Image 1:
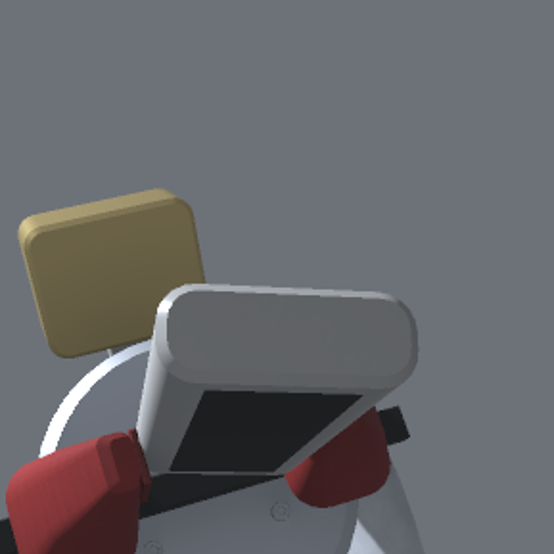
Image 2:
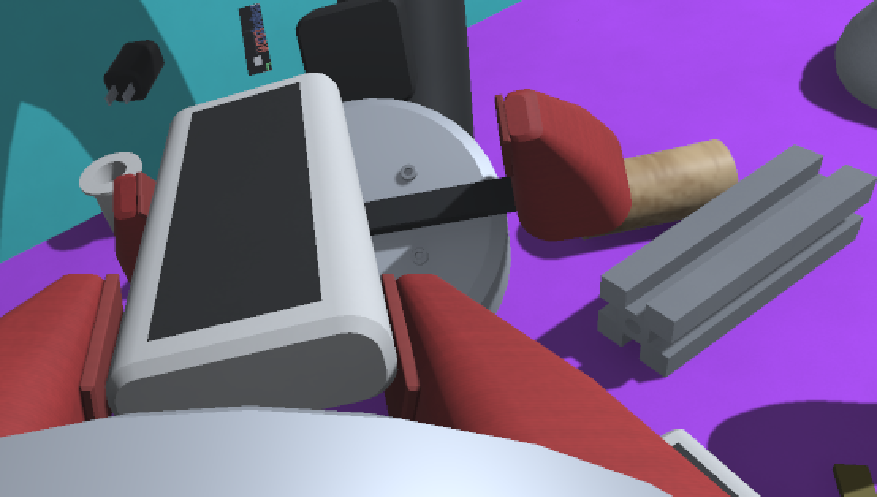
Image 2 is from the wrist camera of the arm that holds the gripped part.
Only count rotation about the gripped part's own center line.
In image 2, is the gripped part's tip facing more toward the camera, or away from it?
away
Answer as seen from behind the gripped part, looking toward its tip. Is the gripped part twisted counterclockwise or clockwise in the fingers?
counterclockwise
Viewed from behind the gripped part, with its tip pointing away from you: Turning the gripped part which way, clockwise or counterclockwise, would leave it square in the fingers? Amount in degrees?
17° clockwise
